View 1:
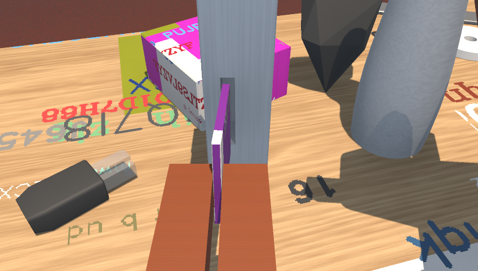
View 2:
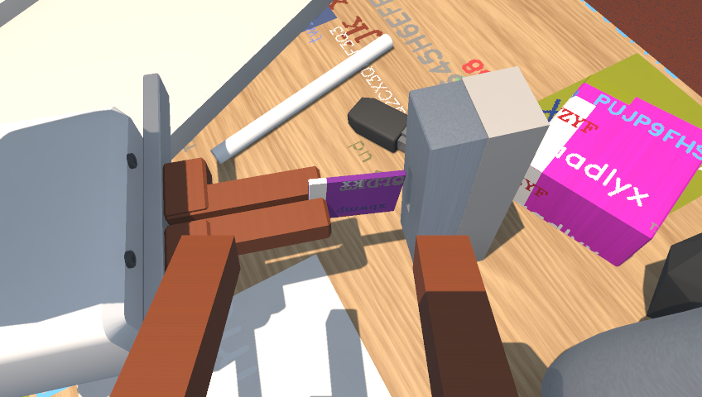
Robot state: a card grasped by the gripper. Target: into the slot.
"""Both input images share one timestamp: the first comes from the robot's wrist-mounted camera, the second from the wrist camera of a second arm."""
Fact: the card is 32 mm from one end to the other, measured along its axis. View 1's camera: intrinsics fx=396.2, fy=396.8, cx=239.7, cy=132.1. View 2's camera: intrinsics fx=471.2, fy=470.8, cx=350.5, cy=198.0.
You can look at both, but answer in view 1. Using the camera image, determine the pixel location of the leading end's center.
(226, 119)
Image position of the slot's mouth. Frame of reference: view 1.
(228, 113)
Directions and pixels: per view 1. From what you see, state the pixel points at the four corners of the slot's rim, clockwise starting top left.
(220, 77), (234, 77), (235, 144), (222, 144)
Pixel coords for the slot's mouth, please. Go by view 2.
(408, 190)
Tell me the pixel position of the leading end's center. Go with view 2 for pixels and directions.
(399, 191)
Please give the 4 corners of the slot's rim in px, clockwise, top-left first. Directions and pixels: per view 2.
(408, 165), (412, 175), (408, 213), (405, 203)
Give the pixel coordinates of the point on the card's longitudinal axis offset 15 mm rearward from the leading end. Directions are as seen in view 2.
(357, 196)
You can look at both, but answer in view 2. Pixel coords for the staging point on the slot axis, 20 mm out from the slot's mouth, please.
(353, 203)
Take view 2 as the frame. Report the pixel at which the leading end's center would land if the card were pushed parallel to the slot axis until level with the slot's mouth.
(408, 189)
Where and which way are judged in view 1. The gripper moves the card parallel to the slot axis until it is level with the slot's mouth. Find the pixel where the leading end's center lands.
(227, 113)
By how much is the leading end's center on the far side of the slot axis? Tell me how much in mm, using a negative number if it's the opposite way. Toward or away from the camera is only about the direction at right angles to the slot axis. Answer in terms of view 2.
0.1
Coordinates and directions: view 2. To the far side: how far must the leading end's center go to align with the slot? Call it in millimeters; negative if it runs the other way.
-0.1
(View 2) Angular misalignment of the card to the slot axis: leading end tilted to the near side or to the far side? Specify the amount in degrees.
7 deg to the far side
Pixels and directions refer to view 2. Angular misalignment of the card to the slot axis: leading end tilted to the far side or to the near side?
Far side
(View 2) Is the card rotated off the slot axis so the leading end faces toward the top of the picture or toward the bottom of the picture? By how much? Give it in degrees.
6 deg down
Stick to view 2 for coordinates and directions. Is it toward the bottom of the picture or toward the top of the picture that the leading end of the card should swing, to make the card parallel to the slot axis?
Up
